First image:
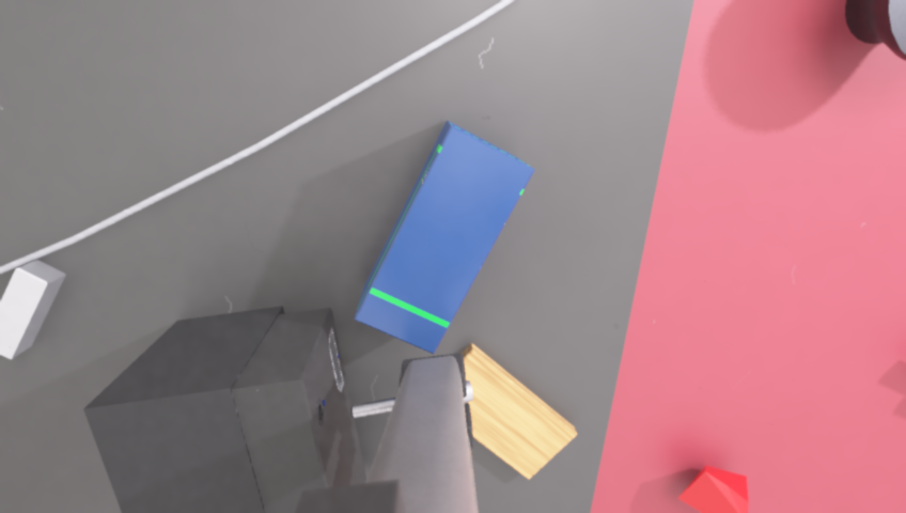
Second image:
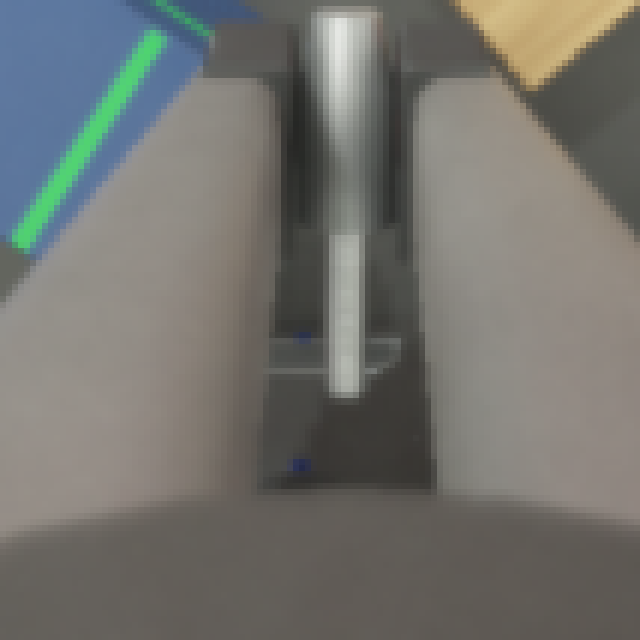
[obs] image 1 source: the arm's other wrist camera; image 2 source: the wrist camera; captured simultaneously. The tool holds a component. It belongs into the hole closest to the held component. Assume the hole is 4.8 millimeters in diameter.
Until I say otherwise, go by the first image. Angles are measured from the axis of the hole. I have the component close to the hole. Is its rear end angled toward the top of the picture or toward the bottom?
Top
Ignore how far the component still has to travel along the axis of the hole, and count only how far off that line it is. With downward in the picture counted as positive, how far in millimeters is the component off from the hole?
+1.2 mm
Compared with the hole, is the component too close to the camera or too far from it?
Too far
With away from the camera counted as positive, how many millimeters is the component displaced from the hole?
7.1 mm
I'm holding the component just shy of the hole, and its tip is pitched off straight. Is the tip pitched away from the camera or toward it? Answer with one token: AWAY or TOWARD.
TOWARD
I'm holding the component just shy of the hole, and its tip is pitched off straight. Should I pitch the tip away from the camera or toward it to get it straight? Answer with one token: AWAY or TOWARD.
AWAY
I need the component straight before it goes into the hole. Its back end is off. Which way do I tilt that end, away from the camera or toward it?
Toward the camera.
